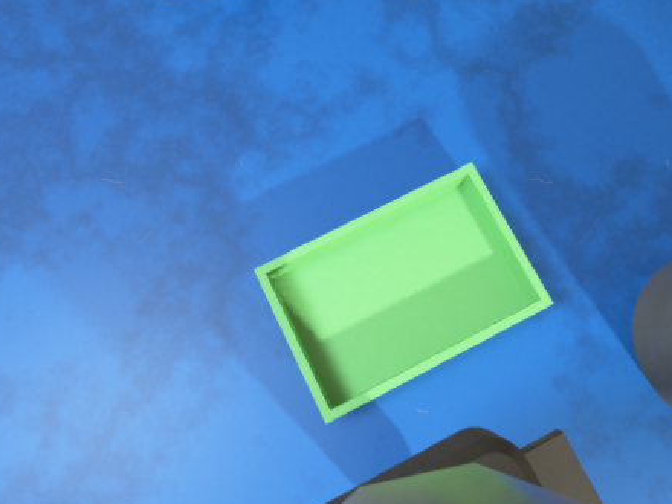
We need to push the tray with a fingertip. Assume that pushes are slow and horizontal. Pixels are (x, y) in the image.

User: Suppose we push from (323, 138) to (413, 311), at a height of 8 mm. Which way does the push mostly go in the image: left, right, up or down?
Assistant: down

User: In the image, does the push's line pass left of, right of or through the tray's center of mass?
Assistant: Through it

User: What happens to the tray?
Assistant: It slides along with almost no turn.
